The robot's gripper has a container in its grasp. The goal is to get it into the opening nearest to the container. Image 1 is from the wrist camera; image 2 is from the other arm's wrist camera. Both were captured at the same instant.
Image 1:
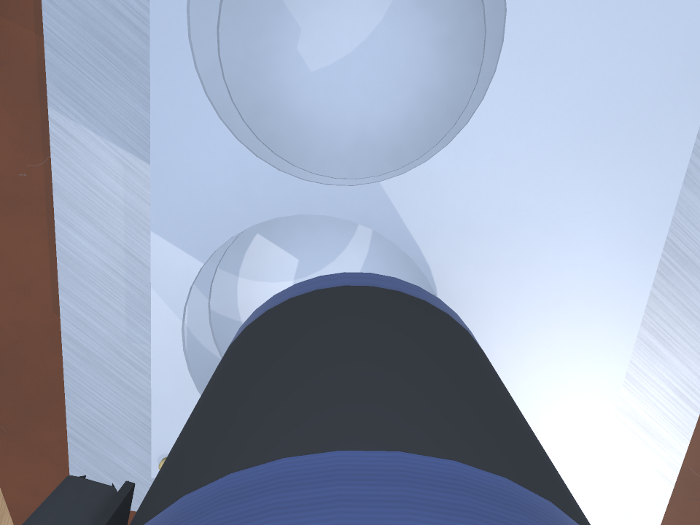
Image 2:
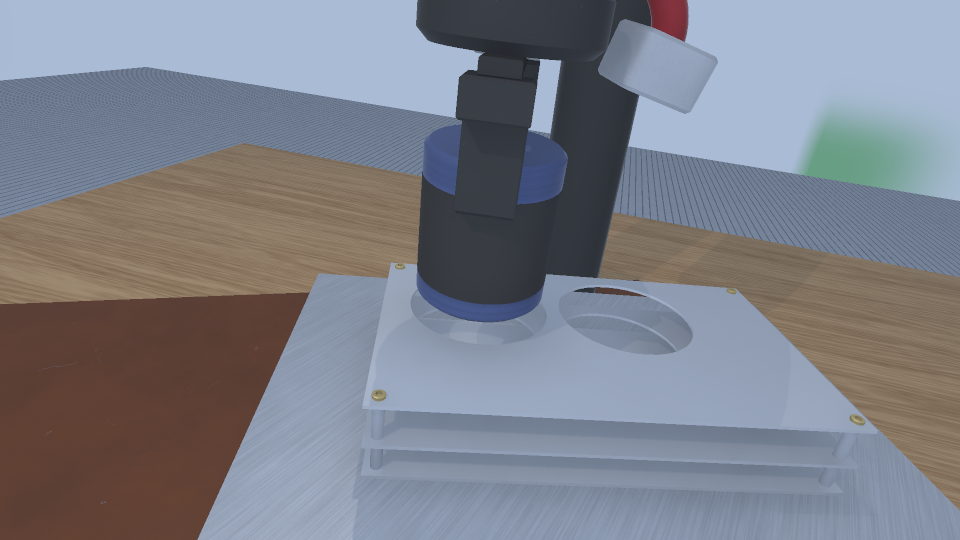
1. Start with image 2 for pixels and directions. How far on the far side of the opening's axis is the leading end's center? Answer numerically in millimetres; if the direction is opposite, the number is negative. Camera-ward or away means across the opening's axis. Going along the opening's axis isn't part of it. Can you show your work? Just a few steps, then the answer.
Image 2: leading end at [479, 287], opening at [479, 306]
Image 1: leading end at [353, 395], opening at [312, 346]
Let g be the gap along the axis, d the offset away from image 2's camera, and s the offset to the right in image 2
s ≈ -1.0 mm
In image 2 it looks 8.6 mm out along the axis: 0.87 g + 0.49 d = 8.6
In image 1 it looks 12.5 mm across the axis (right is positive): -1.0 d - 0.09 s = 12.5
Solving: g = 16.9 mm, d = -12.4 mm
Answer: -12.4

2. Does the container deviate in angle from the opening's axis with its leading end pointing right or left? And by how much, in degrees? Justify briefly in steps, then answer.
Leading end at [479, 287]
30 mm back along its center line: [486, 231]
If it were straight, that would be at [486, 229]
The difference has a component of 0.2 px left
At about 2.21 px/mm, that's 0.2 / 2.21 = 0.1 mm
Its rear end leans asin(0.1 / 30) = 0° that way
Answer: 0°

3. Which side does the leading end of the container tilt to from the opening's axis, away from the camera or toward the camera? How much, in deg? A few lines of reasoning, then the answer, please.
If it were straight, the container would be seen about 62° from end-on
It's seen about 58° from end-on
Its rear end leans 62 - 58 = 4° toward the camera, so its leading end points away from the camera
Answer: 4° away
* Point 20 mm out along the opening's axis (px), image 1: [298, 385]
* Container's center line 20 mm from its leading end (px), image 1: [355, 455]
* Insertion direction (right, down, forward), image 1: [0.06, -0.26, 0.96]
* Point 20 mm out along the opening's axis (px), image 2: [483, 271]
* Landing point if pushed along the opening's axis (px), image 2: [475, 318]
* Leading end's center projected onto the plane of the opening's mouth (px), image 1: [357, 361]

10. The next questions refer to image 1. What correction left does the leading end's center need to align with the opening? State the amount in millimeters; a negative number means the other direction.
+12.4
